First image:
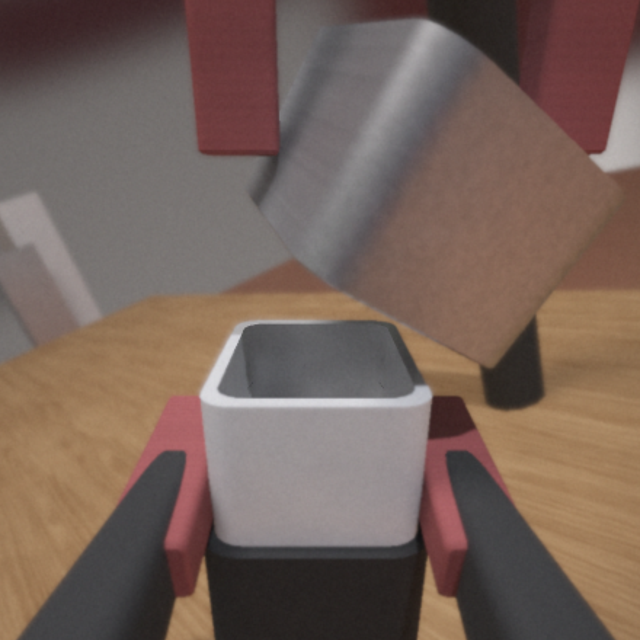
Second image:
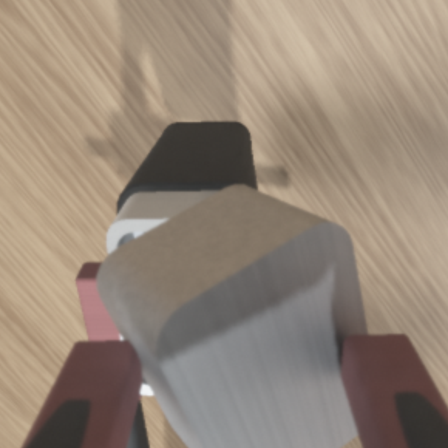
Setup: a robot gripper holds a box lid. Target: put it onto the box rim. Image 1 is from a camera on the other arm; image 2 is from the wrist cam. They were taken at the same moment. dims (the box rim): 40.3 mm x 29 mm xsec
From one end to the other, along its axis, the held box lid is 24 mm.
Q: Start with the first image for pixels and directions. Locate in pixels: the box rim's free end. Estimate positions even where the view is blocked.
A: [315, 353]
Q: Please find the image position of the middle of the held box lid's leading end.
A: [357, 270]
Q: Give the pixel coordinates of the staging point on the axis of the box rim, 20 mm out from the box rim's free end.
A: [315, 211]
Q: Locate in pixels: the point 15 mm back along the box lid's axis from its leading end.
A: [416, 173]
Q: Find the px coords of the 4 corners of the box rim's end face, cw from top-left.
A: [238, 320], [393, 320], [438, 406], [193, 406]
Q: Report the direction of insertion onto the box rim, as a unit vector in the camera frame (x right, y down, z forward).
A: [0.00, 0.89, 0.45]
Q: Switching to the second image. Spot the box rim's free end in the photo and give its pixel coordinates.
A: [186, 314]
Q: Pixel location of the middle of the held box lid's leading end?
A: [214, 321]
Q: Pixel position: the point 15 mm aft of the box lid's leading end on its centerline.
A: [256, 357]
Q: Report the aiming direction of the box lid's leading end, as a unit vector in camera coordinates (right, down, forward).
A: [-0.52, -0.46, 0.72]
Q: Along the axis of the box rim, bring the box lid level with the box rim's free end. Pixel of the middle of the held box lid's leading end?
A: [215, 296]
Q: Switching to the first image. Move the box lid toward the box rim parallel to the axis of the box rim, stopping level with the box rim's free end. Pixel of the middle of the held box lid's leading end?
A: [355, 345]
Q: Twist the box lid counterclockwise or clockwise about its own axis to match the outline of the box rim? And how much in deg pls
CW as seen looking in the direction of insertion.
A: 18° clockwise
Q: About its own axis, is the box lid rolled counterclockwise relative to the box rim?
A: yes
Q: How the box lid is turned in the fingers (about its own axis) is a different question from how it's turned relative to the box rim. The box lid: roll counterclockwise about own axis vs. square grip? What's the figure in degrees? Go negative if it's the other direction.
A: 18
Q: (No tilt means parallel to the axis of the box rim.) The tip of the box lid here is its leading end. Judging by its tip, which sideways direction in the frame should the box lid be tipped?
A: Right
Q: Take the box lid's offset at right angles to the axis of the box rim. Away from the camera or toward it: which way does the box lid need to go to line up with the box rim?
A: toward
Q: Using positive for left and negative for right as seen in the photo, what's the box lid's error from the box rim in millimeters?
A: -6.1 mm
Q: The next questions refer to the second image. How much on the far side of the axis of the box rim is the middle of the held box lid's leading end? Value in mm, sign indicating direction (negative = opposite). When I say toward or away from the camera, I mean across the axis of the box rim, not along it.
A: -5.1
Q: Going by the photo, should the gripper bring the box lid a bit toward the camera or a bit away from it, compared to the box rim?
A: A bit away from the camera, 5.1 mm.
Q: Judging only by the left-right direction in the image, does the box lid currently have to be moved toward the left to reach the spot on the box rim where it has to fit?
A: Yes
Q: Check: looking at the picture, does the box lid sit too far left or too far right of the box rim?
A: Too far right
